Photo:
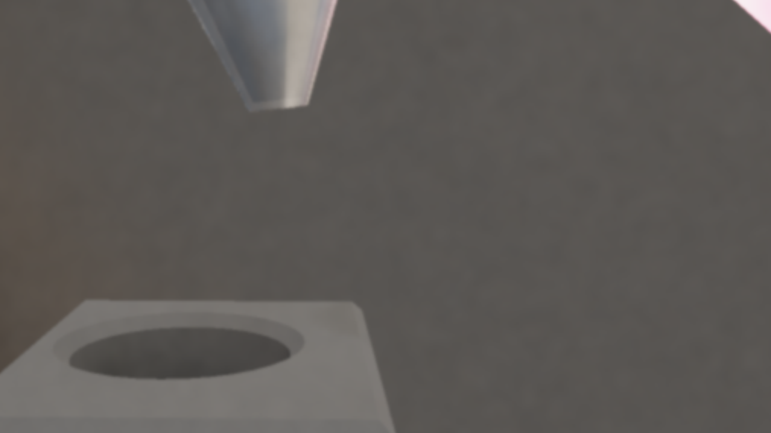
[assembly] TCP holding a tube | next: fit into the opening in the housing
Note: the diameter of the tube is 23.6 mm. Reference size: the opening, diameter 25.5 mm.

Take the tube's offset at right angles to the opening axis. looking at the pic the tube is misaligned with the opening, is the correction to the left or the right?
to the left
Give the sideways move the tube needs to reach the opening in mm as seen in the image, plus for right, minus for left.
-11.0 mm
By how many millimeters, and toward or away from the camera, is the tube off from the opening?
5.3 mm toward the camera.
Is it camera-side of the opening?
Yes.
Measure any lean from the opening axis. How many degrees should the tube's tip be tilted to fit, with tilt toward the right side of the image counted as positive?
-6.9°
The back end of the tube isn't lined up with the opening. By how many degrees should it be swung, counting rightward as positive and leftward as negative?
+6.9°
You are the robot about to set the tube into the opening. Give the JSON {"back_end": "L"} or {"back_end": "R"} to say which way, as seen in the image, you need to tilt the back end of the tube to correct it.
{"back_end": "R"}
